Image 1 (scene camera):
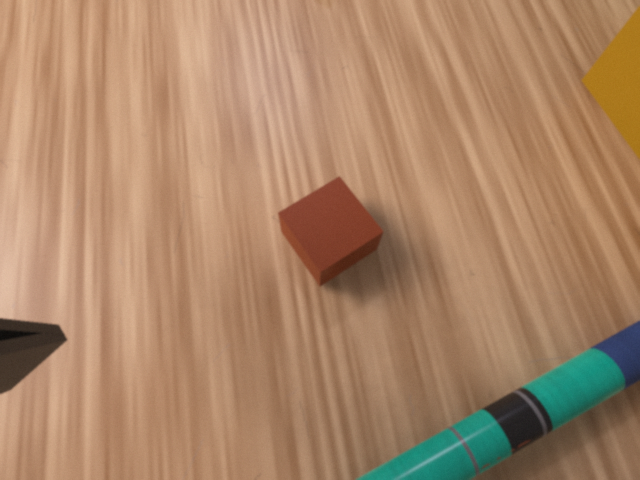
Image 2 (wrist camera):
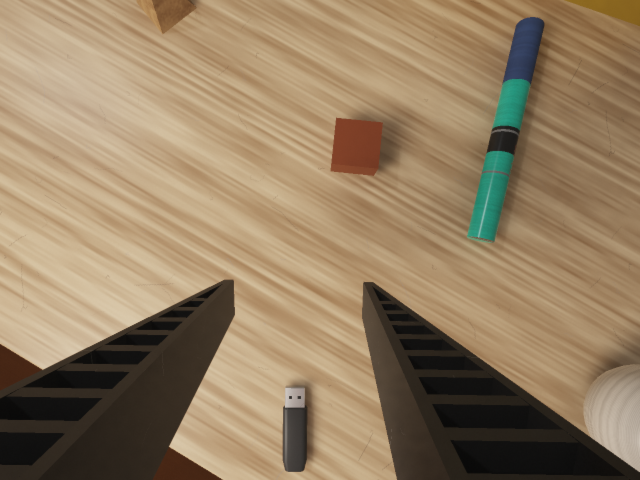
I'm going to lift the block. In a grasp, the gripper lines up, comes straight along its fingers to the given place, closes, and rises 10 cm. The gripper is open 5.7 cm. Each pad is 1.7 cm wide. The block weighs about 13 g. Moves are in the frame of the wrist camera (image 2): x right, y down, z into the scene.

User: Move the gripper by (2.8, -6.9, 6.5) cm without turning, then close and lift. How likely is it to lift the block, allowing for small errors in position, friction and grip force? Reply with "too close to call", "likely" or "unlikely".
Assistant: likely

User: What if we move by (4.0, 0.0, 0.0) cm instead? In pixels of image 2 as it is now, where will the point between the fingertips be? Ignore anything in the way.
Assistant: (387, 299)

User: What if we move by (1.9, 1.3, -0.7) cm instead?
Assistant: (342, 331)

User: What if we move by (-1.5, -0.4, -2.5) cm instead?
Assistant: (253, 298)
